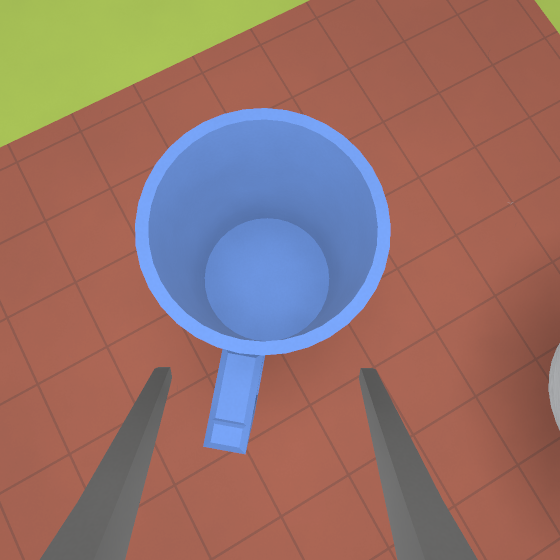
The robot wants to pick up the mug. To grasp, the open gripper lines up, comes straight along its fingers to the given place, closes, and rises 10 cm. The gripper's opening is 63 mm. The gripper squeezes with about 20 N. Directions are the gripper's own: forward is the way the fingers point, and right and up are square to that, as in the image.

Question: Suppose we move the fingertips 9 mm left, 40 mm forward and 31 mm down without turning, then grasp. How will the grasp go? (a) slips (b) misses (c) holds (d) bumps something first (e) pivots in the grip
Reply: c
